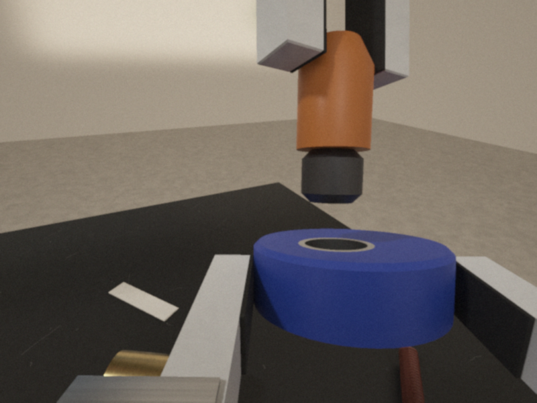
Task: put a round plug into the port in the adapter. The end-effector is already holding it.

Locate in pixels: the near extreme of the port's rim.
(335, 250)

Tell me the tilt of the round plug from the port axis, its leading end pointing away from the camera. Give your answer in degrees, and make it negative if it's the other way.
1

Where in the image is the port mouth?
(335, 244)

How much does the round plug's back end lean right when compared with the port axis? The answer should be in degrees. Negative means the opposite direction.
1

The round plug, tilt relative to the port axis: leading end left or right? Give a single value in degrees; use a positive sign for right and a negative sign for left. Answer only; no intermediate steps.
-1

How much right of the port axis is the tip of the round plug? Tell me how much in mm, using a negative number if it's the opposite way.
-1.5

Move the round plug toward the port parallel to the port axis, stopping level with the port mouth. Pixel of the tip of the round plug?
(330, 243)

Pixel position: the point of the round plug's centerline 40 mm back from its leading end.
(335, 48)

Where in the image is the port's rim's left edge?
(304, 242)

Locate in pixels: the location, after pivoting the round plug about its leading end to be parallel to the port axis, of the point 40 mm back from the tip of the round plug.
(333, 50)

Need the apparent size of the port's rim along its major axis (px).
63 px

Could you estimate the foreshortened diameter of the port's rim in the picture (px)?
11 px

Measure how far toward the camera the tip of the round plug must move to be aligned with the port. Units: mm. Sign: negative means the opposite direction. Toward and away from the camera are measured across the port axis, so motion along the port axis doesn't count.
0.8

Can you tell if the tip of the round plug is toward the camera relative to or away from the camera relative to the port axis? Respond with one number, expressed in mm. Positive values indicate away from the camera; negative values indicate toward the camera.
0.8

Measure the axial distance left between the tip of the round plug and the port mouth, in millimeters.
11.3 mm

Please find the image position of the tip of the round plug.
(330, 202)

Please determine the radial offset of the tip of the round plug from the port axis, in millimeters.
1.6 mm
